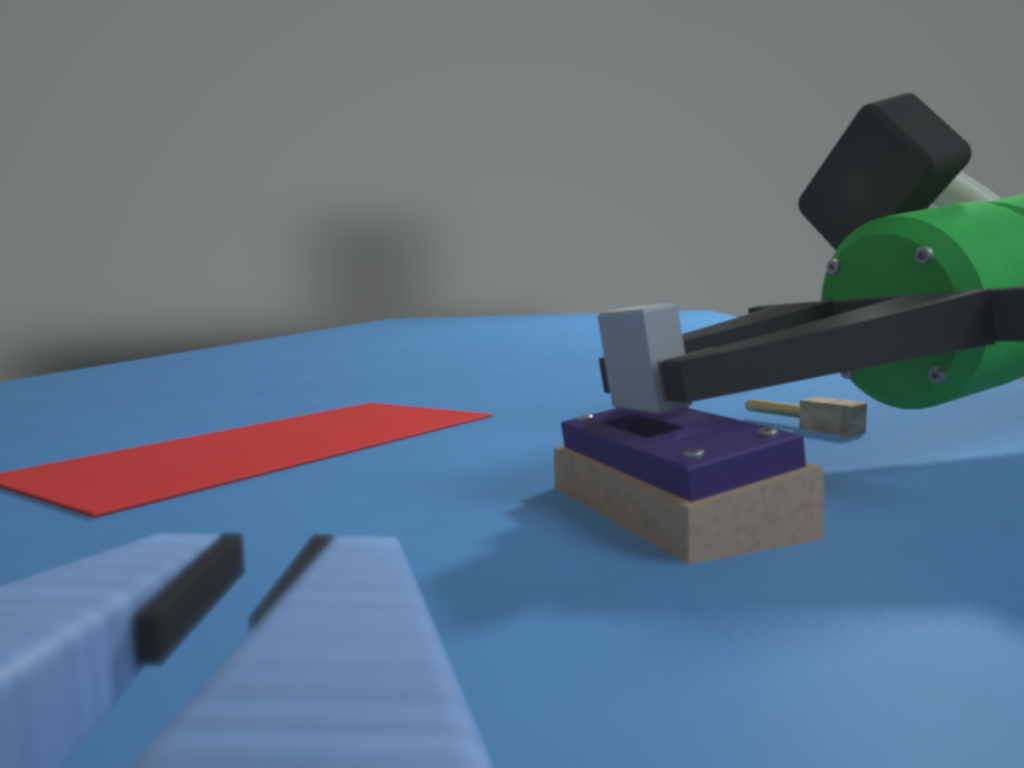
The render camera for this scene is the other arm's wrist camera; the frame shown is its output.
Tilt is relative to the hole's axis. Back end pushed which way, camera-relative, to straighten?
Toward the camera.
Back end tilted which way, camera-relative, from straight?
Away from the camera.
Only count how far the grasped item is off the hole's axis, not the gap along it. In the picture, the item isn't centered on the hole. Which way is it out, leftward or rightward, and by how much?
Rightward, 3.4 mm
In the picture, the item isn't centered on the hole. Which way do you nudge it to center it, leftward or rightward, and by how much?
Leftward, 3.4 mm
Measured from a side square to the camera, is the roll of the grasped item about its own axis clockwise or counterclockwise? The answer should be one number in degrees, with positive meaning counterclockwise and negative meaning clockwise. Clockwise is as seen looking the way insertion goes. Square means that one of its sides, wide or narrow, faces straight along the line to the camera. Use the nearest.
+30.9
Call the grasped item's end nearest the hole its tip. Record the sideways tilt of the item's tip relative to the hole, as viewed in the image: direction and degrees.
Right, 1.8°
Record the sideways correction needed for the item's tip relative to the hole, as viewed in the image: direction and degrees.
Left, 1.8°
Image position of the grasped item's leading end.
[651, 407]
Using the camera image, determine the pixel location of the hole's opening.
[640, 425]
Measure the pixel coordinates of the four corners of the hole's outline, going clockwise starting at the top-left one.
[599, 422], [635, 413], [685, 427], [647, 438]
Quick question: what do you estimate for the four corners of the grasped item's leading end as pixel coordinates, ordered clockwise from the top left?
[617, 408], [642, 401], [688, 407], [660, 414]
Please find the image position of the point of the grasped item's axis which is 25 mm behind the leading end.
[636, 317]
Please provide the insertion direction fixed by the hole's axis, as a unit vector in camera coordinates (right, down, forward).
[0.16, 0.97, 0.19]
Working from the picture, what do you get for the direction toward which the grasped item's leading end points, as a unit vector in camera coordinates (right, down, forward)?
[0.18, 0.97, 0.13]
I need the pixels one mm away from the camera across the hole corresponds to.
0.9
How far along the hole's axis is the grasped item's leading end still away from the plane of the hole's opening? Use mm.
4.0 mm
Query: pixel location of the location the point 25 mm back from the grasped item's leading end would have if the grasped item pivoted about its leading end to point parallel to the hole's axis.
[639, 317]
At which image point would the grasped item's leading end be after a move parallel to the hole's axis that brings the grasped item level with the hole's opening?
[652, 422]
